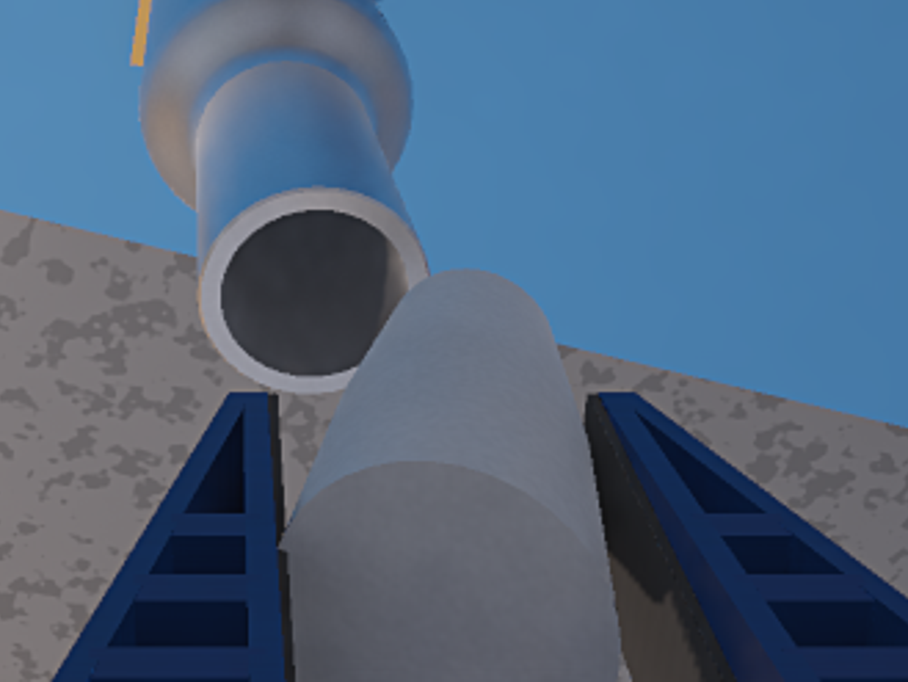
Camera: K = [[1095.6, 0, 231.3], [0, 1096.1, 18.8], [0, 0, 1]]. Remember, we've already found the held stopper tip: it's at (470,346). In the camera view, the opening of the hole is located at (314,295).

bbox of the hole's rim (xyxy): [220, 209, 408, 377]
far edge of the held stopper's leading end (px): (489,423)
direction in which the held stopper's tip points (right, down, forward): [0.26, -0.14, 0.96]
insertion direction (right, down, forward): [-0.03, -0.29, 0.96]
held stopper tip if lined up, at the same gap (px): (329,365)
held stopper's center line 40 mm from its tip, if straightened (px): (603,660)
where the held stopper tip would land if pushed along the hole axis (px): (441,278)

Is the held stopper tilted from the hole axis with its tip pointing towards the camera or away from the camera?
away

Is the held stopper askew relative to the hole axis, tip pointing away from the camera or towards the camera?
away

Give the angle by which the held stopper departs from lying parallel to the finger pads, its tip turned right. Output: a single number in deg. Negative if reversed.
15
